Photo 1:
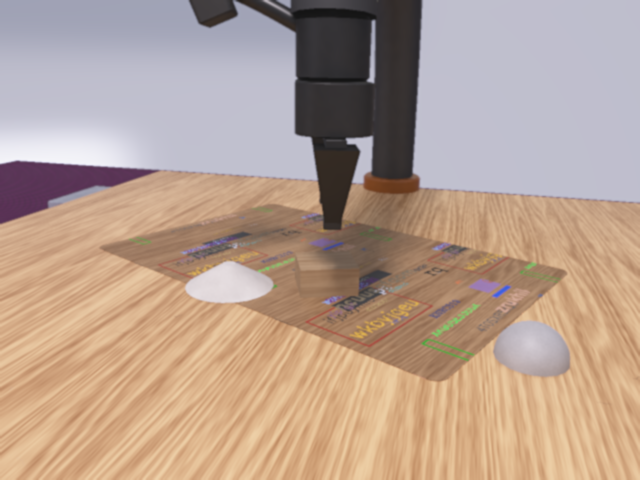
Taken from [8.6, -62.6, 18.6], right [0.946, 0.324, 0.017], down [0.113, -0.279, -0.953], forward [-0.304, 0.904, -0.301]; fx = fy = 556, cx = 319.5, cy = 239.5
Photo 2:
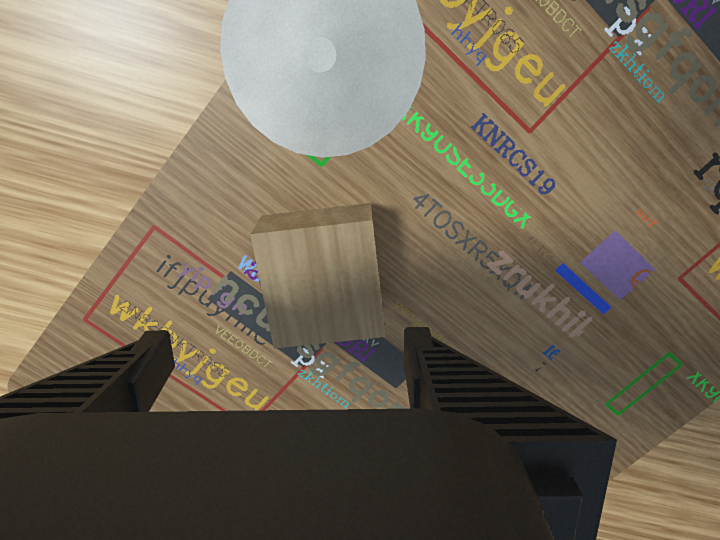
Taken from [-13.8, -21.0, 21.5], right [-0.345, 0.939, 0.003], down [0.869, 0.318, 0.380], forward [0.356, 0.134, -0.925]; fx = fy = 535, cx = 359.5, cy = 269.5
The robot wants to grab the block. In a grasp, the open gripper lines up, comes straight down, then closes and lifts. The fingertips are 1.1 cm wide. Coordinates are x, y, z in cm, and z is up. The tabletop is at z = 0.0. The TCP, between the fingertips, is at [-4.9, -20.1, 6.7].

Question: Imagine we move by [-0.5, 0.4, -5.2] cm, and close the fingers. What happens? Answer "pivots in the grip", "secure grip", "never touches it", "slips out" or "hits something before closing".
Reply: secure grip
